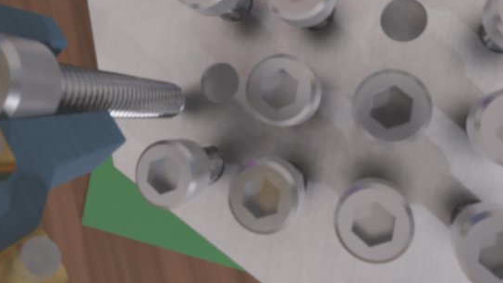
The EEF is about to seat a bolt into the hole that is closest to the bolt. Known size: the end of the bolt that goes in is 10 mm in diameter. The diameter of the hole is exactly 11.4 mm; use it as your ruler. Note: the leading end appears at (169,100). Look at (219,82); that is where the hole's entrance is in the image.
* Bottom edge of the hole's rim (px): (216,102)
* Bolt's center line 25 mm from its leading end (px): (113,95)
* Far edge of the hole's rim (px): (200,79)
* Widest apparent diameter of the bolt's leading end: 36 px
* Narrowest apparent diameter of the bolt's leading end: 32 px
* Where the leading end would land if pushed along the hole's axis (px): (180,101)
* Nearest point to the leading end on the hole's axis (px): (210,80)
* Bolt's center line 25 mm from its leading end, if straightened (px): (113,95)
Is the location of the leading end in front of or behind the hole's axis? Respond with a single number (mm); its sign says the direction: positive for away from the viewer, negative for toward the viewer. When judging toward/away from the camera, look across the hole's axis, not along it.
+10.9
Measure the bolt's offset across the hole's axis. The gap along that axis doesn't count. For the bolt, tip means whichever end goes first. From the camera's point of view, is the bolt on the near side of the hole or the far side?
The far side.
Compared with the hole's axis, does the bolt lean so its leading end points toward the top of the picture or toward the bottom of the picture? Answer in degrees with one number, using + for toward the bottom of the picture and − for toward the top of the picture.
0
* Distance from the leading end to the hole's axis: 12.9 mm
